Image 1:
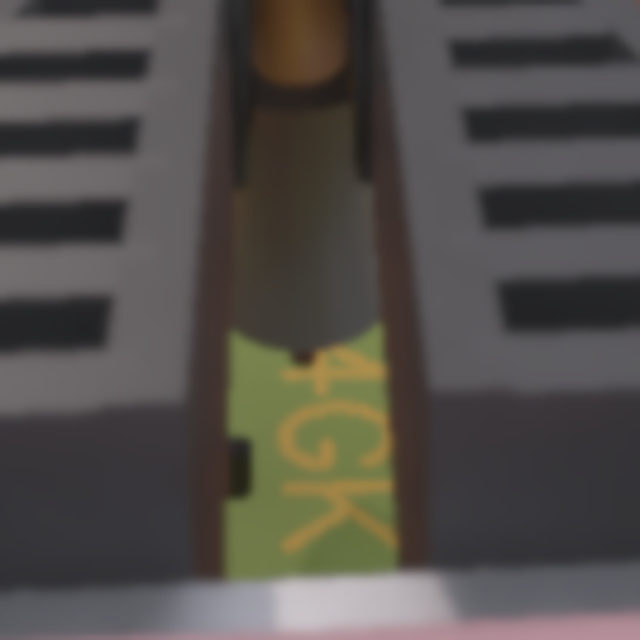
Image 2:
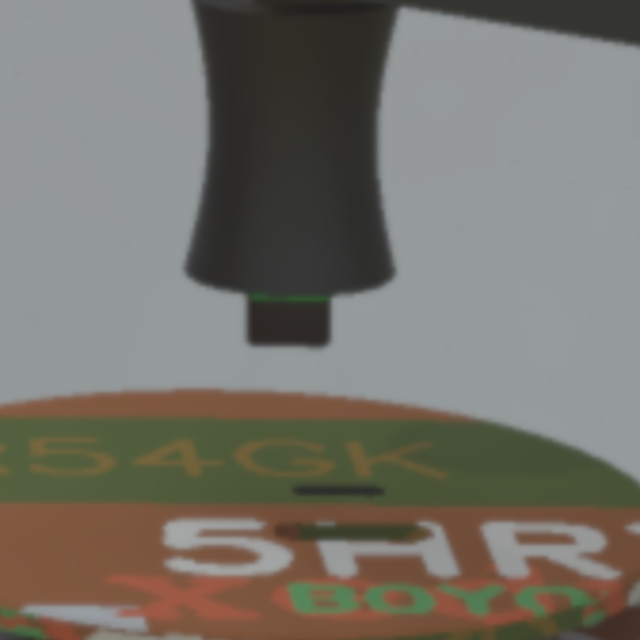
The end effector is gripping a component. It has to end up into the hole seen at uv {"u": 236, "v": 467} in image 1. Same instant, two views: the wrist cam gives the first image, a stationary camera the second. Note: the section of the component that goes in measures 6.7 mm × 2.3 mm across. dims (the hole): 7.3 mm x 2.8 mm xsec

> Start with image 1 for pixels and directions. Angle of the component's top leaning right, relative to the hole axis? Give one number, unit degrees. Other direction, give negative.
-1
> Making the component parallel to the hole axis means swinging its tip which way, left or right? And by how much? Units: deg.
1° left
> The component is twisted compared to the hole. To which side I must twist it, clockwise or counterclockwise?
Counterclockwise
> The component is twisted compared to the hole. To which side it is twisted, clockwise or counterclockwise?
Clockwise
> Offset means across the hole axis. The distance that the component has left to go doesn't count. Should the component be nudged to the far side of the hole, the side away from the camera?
No
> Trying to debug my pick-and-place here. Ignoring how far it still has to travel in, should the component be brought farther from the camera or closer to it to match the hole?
Closer
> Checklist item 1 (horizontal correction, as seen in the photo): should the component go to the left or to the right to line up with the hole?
Left
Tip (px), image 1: x=306, y=340
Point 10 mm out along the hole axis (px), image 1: x=234, y=377
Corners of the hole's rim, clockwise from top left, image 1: x=221, y=436, x=253, y=435, x=252, y=500, x=218, y=501
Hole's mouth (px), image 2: x=338, y=490
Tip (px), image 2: x=288, y=343
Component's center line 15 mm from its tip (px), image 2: x=292, y=159
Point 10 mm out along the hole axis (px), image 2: x=343, y=368
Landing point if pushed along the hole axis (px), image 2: x=282, y=468
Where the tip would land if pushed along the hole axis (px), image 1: x=306, y=432
